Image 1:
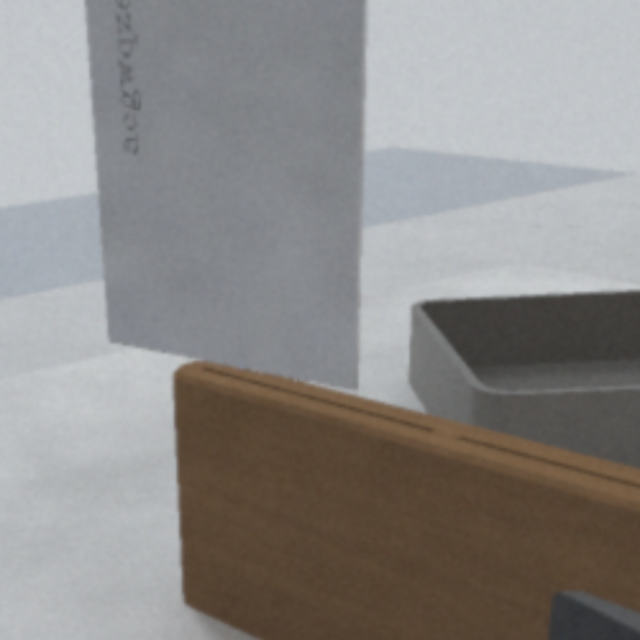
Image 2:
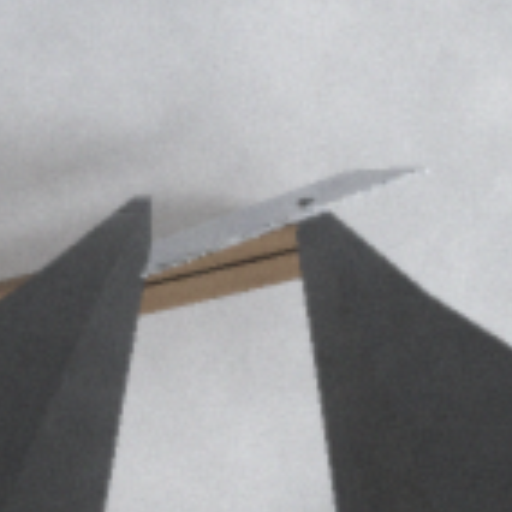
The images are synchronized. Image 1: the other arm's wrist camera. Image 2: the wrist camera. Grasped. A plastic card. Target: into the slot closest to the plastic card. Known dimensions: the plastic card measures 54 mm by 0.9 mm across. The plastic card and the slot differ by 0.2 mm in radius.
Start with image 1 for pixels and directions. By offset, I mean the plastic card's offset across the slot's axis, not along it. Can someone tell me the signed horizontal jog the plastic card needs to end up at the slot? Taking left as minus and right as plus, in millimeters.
+14.4 mm

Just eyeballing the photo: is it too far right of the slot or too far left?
It's too far left.

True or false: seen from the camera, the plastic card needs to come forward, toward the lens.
False

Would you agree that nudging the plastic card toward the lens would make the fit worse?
Yes

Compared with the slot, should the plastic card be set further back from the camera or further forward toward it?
Further back
